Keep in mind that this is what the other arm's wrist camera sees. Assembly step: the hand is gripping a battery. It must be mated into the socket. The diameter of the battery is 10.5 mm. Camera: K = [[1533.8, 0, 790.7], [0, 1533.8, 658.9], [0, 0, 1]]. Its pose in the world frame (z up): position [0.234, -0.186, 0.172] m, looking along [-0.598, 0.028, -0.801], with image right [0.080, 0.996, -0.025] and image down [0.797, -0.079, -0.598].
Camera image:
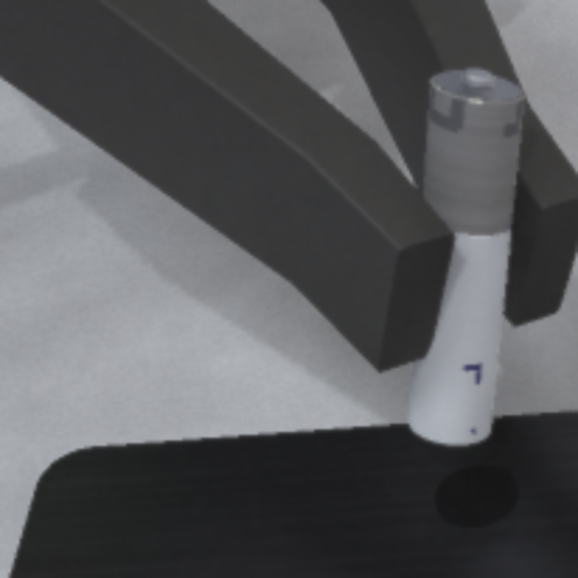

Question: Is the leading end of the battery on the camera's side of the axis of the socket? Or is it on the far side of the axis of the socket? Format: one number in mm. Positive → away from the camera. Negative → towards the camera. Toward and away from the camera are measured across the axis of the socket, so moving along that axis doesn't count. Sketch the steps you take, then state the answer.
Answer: Tip at (449,427), socket at (477,495)
Gap along the axis ≈ 9.1 mm
Pushed straight in, it lands at (463,475)
Its miss has a component of 22.4 px away from the camera
Scale that way ≈ 5.36 px/mm
Offset = 22.4 / 5.36 = 4.2 mm
So: 4.2

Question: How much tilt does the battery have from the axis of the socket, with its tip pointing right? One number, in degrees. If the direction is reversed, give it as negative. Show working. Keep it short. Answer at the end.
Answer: Tip at (449,427)
30 mm back along its center line: (468,204)
If it were straight, that would be at (396,237)
The difference has a component of 79.3 px right
At about 8.7 px/mm, that's 79.3 / 8.7 = 9.1 mm
Its tail end leans asin(9.1 / 30) = 18° that way, so its tip points left
So: -18

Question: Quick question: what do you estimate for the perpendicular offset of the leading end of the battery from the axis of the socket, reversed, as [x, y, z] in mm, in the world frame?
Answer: [3.8, 2.0, 0.0]

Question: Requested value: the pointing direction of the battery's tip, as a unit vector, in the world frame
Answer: [0.28, -0.25, -0.93]

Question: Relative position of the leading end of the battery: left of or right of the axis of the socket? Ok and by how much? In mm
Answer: Left, 1.0 mm

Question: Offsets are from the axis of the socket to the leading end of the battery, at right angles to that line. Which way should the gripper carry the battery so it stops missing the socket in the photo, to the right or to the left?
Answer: It should carry it to the right.

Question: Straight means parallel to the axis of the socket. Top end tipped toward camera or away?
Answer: away

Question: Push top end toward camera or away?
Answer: toward

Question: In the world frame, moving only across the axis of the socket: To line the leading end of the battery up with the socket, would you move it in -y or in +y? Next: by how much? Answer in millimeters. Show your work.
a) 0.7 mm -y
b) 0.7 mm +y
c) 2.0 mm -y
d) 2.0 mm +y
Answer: Move right ≈ 1.0 mm, along [-0.24, 0.97, 0.00]
Move away from the camera ≈ -4.2 mm, along [-0.97, -0.24, 0.00]
y: 1.0 × 0.97 + -4.2 × -0.24 = 2.0 mm
So: d

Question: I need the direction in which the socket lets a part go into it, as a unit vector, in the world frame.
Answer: [0.00, 0.00, -1.00]

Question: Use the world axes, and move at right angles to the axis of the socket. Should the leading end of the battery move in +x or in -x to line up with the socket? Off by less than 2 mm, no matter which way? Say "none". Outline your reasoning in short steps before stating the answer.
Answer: Move right ≈ 1.0 mm, along [-0.24, 0.97, 0.00]
Move away from the camera ≈ -4.2 mm, along [-0.97, -0.24, 0.00]
x: 1.0 × -0.24 + -4.2 × -0.97 = 3.8 mm
So: +x

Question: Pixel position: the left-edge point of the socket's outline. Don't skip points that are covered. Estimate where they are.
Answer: (435,506)

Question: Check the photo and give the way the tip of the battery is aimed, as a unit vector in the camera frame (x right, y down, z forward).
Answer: [-0.20, 0.80, 0.57]

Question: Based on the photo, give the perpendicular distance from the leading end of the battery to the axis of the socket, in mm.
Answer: 4.3 mm
